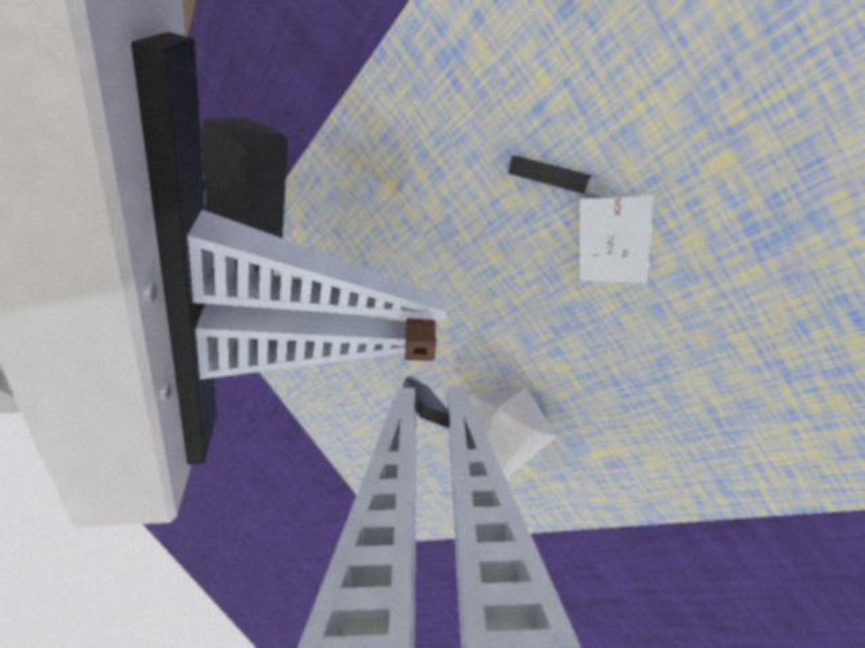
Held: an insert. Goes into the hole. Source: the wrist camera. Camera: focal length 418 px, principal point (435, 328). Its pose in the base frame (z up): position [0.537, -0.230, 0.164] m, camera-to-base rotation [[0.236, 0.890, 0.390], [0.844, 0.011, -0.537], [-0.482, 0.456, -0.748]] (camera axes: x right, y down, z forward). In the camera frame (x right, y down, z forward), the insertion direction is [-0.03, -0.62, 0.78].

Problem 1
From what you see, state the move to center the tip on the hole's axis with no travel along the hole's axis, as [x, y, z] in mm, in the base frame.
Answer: [4.3, 0.6, -1.6]
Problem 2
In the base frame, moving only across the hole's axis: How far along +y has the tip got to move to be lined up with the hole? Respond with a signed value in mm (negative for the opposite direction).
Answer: 0.6
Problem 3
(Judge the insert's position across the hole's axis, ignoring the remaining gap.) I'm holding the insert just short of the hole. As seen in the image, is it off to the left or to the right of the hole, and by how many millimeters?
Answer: To the left, 2.4 mm
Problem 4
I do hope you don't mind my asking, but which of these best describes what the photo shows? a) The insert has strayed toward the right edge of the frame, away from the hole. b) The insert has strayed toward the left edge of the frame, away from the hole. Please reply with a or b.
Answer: b
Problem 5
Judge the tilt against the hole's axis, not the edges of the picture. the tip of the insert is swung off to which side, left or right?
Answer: left
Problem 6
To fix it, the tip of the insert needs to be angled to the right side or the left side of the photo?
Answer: It needs to be angled to the right side.
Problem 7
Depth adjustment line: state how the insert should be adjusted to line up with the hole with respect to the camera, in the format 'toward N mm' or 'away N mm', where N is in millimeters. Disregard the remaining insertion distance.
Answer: away 3.9 mm
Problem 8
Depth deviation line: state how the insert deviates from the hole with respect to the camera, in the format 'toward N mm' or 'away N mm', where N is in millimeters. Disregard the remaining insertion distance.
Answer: toward 3.9 mm
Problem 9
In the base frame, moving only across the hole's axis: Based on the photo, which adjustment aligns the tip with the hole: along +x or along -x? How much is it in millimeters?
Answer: +x, 4.3 mm
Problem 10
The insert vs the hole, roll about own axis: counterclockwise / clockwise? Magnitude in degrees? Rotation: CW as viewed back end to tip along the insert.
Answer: Unclear from this view: probably between 39° clockwise and 7° clockwise. I'd look again from closer, or from another side.
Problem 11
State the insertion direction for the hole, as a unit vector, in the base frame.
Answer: [-0.25, -0.45, -0.86]
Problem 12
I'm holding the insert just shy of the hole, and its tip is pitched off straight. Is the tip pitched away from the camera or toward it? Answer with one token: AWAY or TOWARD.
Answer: AWAY
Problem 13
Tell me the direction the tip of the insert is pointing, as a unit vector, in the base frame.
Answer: [0.27, -0.69, -0.68]
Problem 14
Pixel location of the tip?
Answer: (411, 380)
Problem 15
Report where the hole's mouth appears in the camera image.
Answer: (420, 351)
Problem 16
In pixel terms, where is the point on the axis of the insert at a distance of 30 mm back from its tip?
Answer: (430, 408)
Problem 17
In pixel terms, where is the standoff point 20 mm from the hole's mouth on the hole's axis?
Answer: (419, 397)
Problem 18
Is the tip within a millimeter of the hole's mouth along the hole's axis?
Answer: no
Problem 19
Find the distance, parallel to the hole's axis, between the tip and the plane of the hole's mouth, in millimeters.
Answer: 17.2 mm
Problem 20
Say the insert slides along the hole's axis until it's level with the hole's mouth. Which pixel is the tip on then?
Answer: (412, 342)
